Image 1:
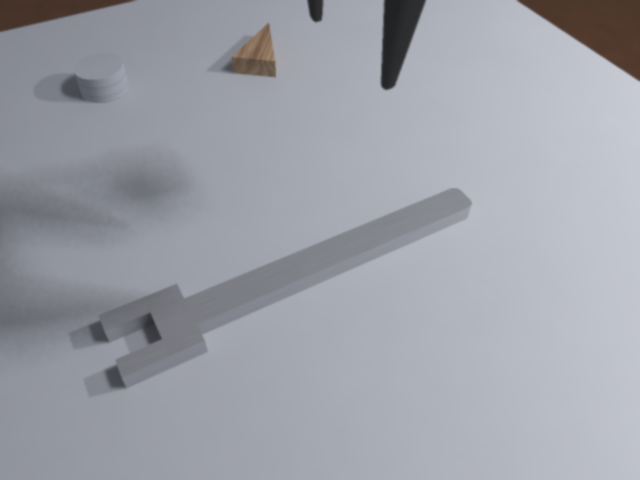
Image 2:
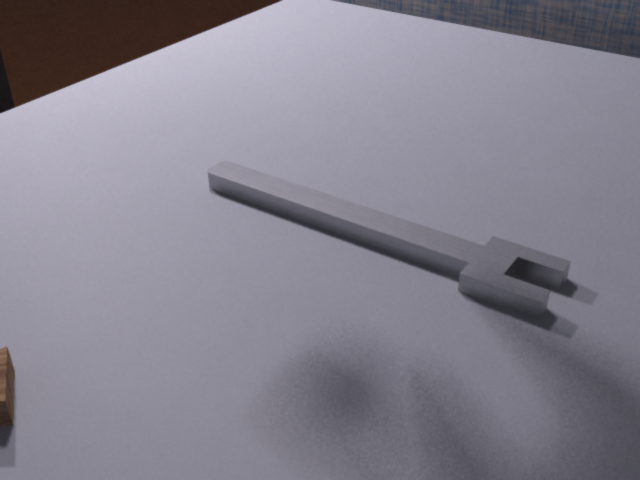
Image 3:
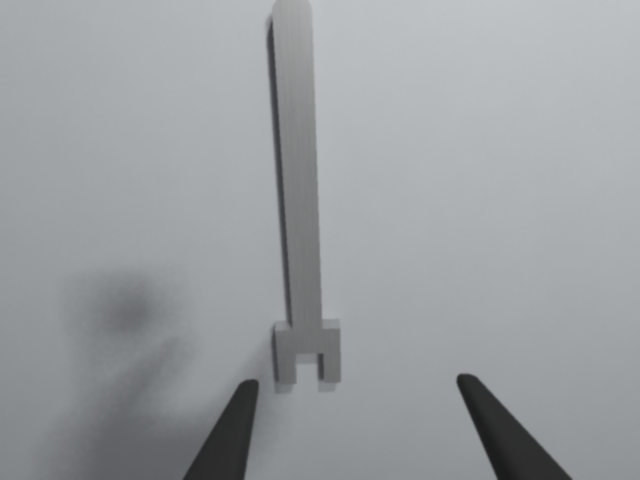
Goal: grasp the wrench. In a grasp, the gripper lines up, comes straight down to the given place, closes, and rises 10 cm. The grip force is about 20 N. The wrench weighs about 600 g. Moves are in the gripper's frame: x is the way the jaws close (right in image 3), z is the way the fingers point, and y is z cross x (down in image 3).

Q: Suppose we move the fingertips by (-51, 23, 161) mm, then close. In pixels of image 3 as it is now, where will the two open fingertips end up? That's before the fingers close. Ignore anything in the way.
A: (213, 241) and (297, 239)

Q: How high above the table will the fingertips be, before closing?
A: 8 mm

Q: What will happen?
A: A finger hits the wrench on the way in.

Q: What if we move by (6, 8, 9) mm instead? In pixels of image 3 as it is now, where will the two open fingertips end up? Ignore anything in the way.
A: (284, 386) and (464, 381)
